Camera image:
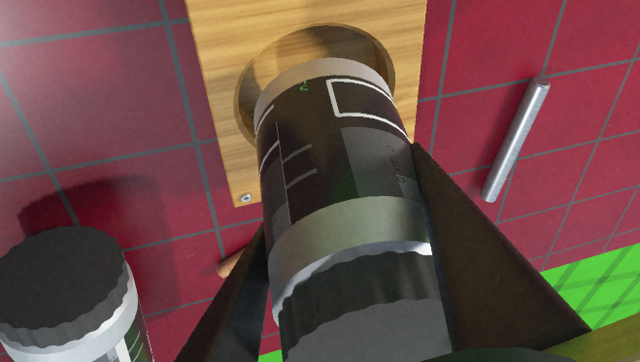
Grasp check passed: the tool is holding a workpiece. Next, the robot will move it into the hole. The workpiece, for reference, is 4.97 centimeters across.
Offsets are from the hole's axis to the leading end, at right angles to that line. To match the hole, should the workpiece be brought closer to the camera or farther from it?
Closer
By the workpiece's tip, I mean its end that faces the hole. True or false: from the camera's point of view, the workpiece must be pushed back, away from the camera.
False
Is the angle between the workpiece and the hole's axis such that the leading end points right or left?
right
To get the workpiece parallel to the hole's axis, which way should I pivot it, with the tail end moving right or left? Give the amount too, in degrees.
right, 7°
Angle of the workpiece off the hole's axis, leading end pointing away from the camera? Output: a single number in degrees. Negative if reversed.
-1
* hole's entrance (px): [317, 98]
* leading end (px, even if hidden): [323, 111]
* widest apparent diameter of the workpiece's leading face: 127 px
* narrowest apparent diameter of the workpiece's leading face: 95 px
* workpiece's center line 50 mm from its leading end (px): [350, 223]
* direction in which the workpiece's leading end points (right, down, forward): [-0.20, -0.69, 0.70]
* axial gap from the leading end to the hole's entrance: 6.3 mm
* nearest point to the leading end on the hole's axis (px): [322, 108]
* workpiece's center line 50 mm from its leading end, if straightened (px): [370, 213]
